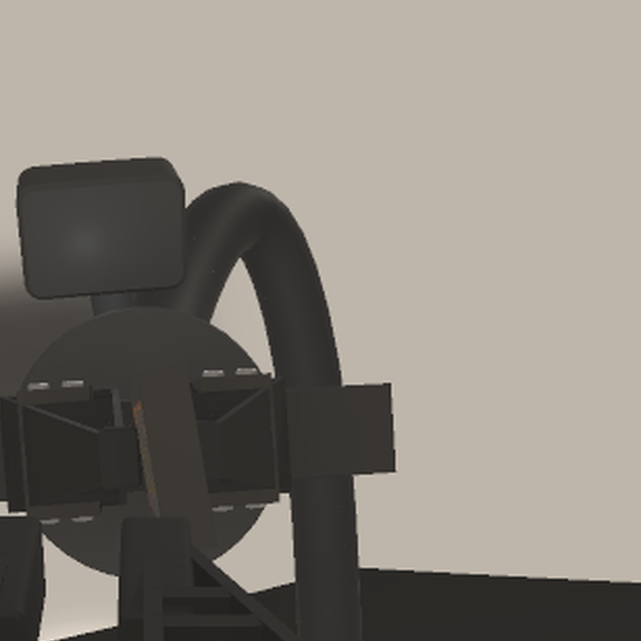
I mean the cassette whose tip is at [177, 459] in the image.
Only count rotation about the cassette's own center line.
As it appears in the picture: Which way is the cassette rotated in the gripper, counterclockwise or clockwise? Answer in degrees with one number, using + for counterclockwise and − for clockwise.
5.8

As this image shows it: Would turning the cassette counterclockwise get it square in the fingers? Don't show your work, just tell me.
no
